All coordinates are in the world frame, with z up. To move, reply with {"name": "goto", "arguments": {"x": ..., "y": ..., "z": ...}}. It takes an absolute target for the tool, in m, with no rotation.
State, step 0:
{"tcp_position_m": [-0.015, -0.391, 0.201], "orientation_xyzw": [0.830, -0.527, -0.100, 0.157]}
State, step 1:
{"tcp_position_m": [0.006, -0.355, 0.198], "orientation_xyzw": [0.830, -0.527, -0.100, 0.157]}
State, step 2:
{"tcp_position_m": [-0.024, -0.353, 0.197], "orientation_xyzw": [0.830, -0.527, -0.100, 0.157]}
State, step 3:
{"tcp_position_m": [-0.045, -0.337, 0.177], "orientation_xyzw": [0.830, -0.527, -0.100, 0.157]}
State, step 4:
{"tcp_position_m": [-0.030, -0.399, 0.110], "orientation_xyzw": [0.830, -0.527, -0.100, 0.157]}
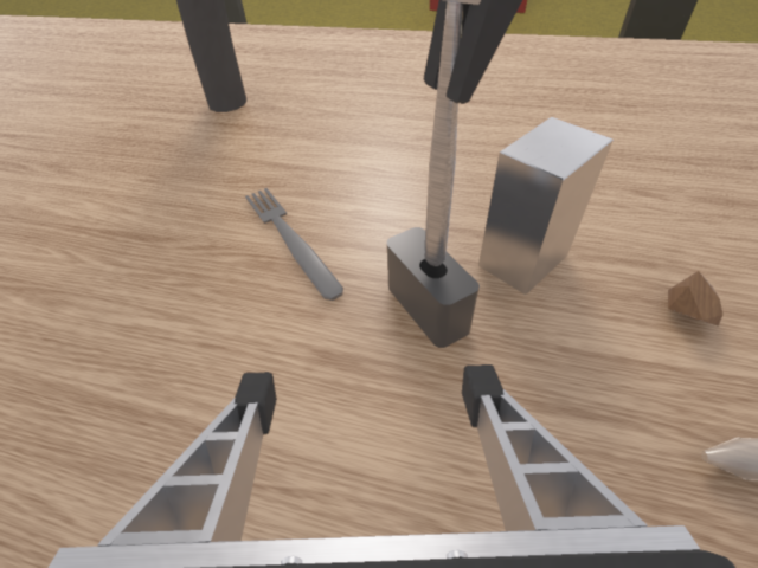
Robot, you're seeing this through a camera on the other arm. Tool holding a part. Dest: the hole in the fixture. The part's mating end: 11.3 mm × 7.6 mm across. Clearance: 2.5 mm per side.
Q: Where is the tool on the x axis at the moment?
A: -0.030
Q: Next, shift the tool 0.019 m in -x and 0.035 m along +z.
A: {"name": "goto", "arguments": {"x": -0.049, "y": -0.399, "z": 0.145}}
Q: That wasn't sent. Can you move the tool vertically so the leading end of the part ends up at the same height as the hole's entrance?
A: {"name": "goto", "arguments": {"x": -0.030, "y": -0.399, "z": 0.105}}
